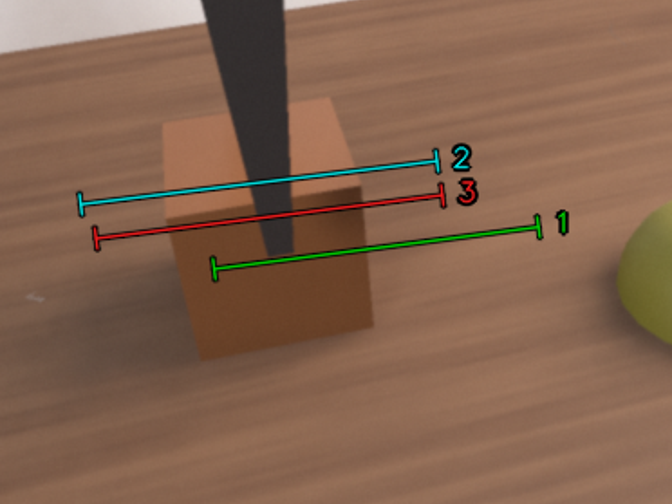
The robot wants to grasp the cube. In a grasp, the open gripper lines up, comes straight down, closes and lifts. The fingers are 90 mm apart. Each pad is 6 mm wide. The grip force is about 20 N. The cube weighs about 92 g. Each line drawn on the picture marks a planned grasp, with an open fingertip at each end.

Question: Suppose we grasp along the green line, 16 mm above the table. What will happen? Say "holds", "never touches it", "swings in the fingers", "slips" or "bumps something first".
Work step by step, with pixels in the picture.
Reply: Open fingertips: (214, 269) and (538, 227)
Way in: a finger hits the cube at (177, 184).
Answer: bumps something first
